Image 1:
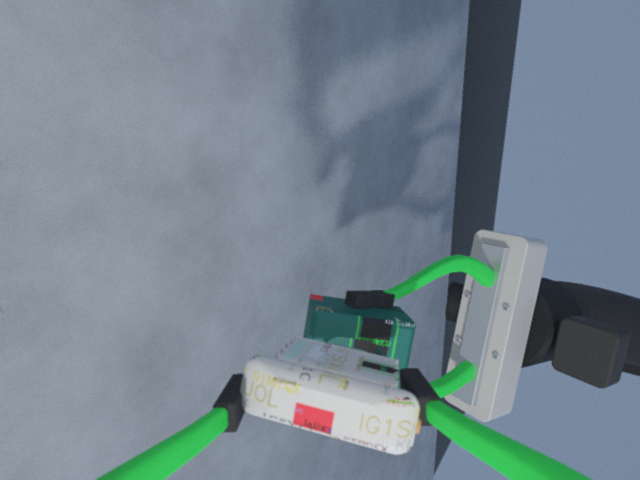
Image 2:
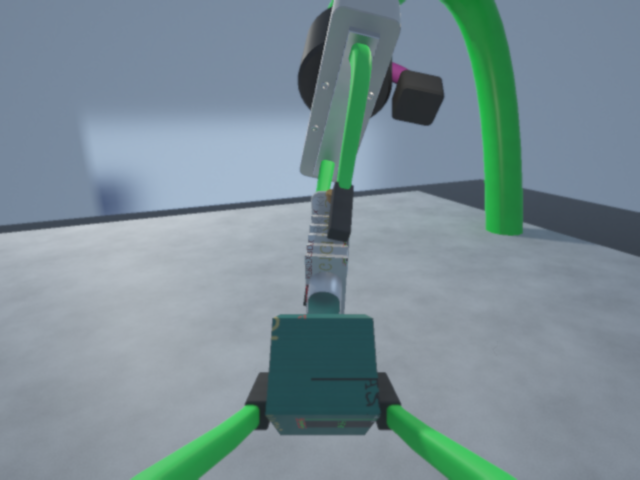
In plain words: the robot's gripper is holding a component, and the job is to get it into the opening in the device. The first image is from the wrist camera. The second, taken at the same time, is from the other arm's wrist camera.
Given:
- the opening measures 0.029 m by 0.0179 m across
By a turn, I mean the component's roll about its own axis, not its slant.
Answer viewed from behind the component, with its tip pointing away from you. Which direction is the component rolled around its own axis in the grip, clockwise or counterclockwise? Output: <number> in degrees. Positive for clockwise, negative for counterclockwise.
12.3
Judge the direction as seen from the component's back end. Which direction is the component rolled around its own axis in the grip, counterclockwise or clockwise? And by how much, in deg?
Clockwise, 12.3 degrees
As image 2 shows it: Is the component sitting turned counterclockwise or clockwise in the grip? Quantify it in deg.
Counterclockwise, 12.3 degrees
